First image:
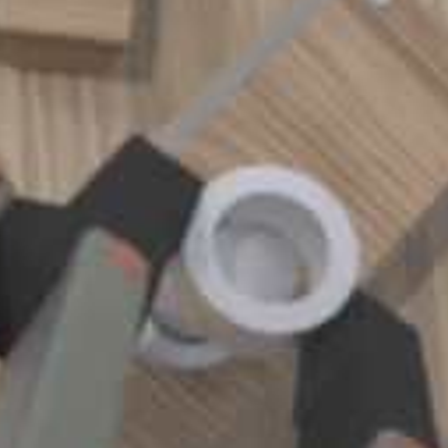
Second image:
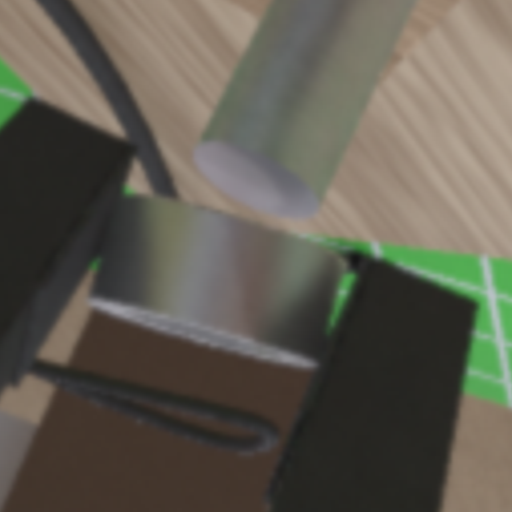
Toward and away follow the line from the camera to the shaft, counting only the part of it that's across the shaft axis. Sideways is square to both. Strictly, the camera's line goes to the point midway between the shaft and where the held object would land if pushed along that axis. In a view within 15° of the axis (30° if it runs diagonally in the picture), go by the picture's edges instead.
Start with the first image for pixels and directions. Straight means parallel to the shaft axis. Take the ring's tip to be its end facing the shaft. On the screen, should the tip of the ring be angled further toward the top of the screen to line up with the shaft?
Yes
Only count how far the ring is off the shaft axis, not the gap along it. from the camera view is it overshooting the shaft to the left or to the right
to the left
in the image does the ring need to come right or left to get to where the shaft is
right
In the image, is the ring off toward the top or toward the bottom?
Bottom
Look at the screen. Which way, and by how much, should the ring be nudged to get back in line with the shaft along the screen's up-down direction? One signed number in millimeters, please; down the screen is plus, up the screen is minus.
-1.4 mm
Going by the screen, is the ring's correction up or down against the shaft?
The correction is up on the screen.
